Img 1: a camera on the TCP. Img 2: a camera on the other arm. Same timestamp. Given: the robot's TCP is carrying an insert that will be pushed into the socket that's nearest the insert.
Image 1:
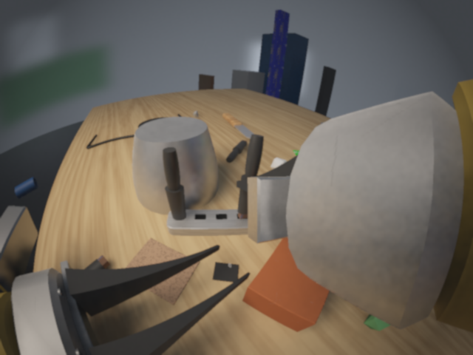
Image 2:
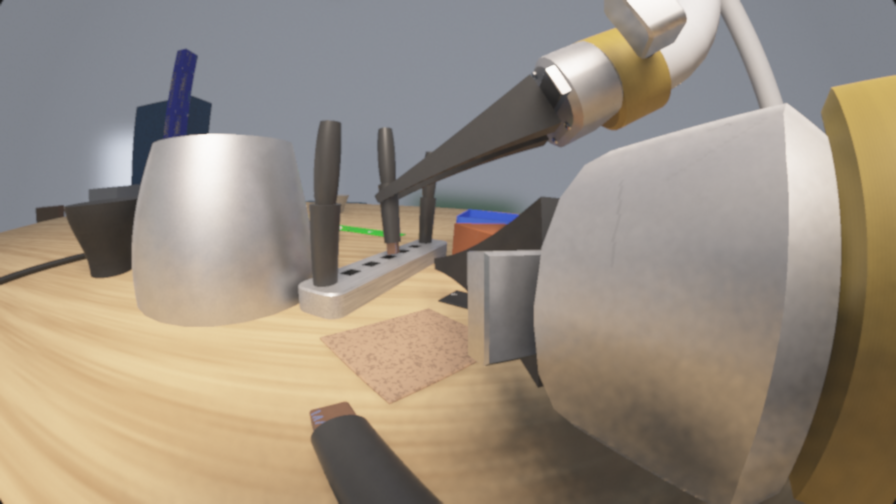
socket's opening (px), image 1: (242, 216)
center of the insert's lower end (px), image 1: (243, 216)
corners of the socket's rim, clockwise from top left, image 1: (236, 213), (247, 213), (248, 218), (237, 219)
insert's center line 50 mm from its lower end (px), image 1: (252, 167)
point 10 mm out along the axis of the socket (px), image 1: (243, 208)
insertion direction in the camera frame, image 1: [-0.08, 0.82, 0.57]
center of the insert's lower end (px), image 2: (393, 253)
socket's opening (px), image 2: (388, 257)
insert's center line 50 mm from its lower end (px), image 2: (387, 171)
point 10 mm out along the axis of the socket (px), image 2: (389, 240)
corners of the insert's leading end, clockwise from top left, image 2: (387, 254), (390, 253), (399, 252), (396, 253)
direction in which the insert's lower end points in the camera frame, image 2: [0.08, 0.99, 0.08]
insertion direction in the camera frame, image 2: [-0.08, 0.98, 0.21]
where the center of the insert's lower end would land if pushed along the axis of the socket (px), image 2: (393, 257)
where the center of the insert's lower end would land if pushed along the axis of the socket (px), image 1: (243, 218)

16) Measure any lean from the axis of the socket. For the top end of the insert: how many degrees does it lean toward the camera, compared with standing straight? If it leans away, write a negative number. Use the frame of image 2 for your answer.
-8.5°

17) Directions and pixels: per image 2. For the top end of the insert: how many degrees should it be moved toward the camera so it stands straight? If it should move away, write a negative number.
+8.5°

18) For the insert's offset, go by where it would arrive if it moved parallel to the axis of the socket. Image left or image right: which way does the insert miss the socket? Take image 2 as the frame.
Image right

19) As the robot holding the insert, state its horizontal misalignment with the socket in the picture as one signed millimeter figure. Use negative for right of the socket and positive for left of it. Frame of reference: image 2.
-3.1 mm

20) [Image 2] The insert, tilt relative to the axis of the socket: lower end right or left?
right

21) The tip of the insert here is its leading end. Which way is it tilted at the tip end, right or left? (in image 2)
right

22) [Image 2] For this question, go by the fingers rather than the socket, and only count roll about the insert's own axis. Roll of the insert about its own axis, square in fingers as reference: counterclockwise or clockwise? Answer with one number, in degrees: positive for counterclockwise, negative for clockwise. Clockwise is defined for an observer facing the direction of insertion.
+3.8

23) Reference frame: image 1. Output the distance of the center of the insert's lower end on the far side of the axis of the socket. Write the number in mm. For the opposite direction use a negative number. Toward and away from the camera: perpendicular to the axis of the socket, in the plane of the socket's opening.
-3.3

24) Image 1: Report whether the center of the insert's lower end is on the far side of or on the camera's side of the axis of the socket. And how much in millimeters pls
camera's side, 3.3 mm
